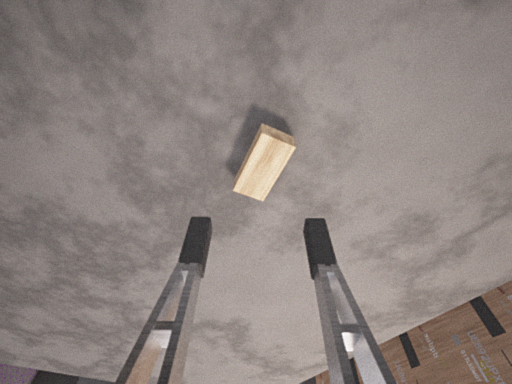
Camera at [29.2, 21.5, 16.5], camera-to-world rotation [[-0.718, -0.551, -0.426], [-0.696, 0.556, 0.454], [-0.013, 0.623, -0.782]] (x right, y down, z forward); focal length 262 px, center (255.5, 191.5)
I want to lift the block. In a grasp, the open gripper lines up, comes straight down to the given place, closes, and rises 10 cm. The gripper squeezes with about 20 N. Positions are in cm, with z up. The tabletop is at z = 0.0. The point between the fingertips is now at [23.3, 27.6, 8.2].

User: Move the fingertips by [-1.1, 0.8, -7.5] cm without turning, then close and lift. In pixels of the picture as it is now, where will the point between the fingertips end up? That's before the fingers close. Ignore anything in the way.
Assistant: [261, 161]

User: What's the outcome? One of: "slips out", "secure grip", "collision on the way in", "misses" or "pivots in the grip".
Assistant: secure grip
